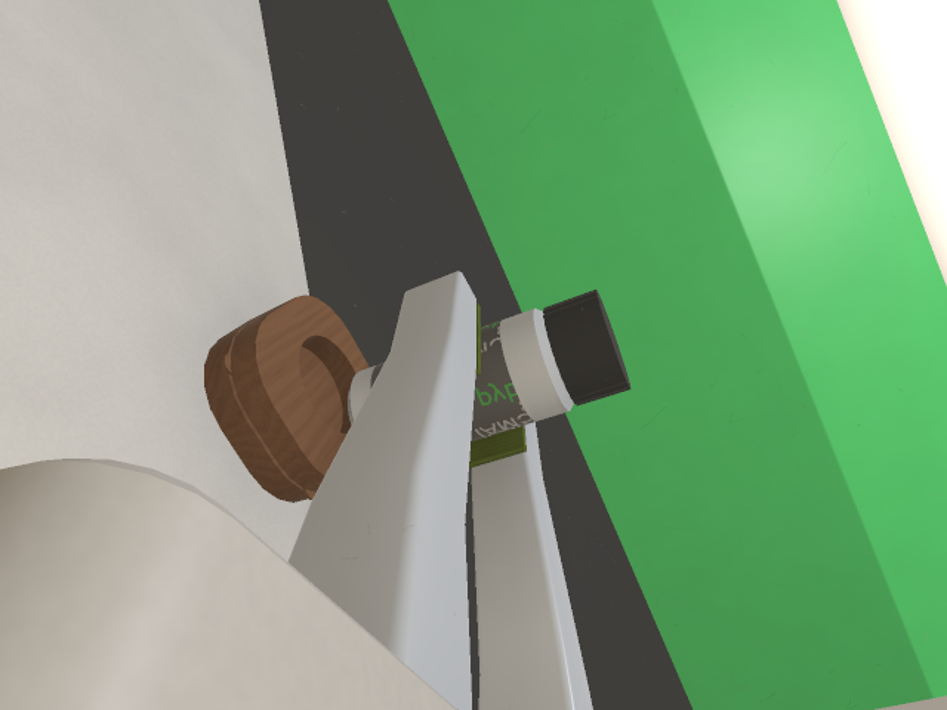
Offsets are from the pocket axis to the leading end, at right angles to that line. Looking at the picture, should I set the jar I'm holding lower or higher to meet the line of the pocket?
higher
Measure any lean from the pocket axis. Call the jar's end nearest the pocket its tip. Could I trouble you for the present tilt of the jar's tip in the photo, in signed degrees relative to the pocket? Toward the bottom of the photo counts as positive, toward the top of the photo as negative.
-3°
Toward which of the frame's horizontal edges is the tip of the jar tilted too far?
Toward the top edge
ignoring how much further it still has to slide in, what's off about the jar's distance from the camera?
it's too close
